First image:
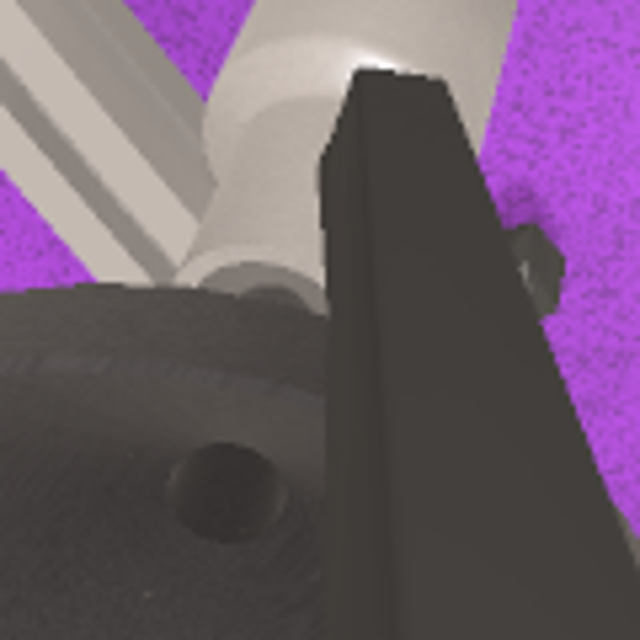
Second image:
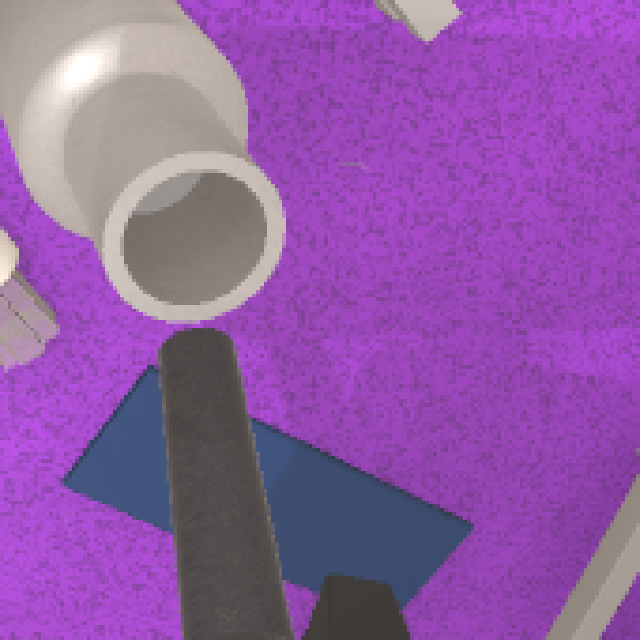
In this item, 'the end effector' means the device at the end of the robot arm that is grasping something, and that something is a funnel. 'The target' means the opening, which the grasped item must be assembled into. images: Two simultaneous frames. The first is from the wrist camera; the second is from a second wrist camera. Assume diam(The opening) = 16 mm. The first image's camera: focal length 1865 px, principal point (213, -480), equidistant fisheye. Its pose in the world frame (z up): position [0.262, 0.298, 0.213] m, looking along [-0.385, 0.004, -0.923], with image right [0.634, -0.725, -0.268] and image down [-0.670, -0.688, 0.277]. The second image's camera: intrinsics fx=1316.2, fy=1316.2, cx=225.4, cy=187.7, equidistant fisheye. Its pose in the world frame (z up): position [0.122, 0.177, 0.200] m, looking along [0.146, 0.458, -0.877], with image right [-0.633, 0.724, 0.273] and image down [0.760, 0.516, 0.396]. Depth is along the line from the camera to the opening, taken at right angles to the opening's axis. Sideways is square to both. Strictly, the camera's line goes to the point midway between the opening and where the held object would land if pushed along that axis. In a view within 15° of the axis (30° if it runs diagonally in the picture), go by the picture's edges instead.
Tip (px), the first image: (270, 325)
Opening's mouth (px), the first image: (268, 325)
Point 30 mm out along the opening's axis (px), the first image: (180, 544)
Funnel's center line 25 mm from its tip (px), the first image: (241, 438)
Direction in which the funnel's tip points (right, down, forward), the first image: [0.12, 0.06, 0.99]
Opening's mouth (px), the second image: (195, 239)
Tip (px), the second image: (196, 352)
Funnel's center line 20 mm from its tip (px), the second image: (220, 516)
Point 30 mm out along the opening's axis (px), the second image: (282, 386)
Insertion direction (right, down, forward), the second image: [-0.27, -0.40, 0.88]
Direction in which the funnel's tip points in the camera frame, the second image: [-0.12, -0.69, 0.71]
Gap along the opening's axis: 9.1 mm
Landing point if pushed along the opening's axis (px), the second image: (175, 310)
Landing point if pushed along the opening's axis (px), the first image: (294, 264)
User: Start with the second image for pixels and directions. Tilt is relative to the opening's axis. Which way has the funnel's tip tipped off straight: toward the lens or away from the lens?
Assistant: Toward the lens, by 15.4°.
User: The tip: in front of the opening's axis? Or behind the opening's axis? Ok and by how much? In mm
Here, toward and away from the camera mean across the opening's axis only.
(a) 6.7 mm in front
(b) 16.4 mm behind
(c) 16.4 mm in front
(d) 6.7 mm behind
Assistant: d
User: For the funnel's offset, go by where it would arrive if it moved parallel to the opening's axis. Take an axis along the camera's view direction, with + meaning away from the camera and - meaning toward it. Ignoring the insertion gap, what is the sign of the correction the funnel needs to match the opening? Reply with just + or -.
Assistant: -
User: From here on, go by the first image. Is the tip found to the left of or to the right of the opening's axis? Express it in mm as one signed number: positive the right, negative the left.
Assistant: 0.1
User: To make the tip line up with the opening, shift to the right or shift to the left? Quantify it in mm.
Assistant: 0.1 mm left
